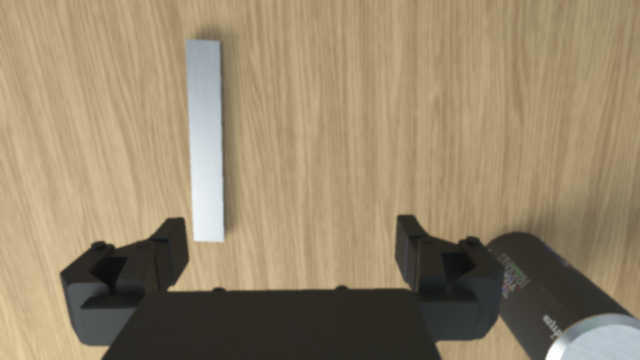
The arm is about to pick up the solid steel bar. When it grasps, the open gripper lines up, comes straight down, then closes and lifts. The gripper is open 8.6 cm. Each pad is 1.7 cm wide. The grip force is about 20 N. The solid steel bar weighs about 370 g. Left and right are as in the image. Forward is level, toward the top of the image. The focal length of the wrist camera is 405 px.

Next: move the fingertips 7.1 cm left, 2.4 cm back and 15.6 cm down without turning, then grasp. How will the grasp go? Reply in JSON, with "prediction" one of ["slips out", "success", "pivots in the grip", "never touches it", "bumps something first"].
{"prediction": "success"}
